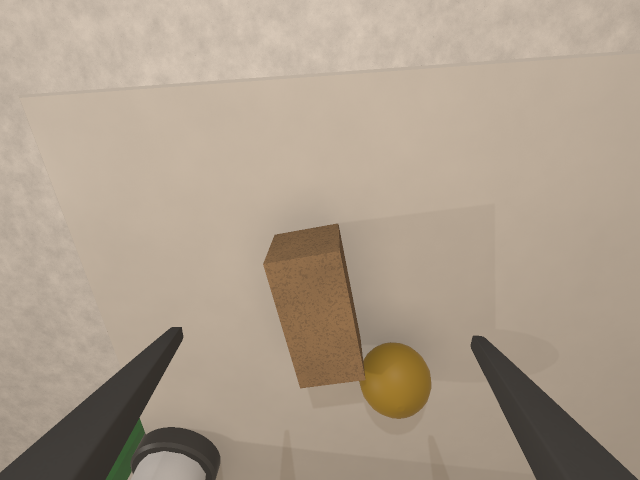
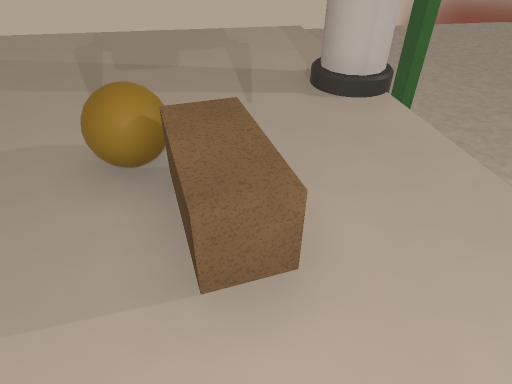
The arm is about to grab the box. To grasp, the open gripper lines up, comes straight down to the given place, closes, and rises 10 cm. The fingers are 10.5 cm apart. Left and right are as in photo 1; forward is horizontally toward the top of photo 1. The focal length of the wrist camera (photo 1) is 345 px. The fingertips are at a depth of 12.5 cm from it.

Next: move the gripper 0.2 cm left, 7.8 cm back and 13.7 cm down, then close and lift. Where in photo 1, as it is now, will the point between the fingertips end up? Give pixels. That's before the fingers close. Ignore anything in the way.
(325, 303)

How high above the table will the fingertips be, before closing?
1.1 cm

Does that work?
Yes
